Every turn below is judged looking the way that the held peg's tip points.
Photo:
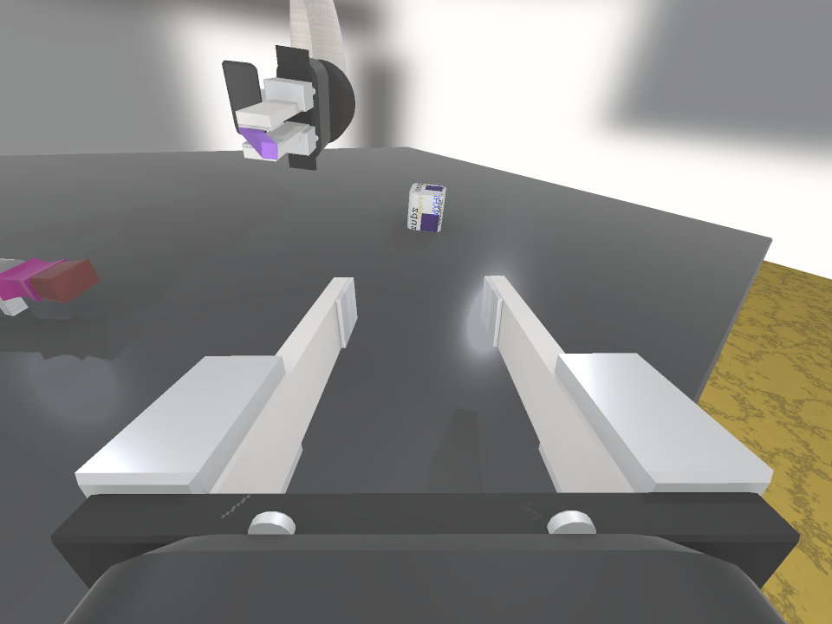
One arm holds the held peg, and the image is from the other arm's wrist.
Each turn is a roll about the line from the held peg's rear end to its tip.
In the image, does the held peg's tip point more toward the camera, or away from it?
Toward
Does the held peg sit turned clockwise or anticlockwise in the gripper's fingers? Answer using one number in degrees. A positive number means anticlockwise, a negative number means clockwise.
7
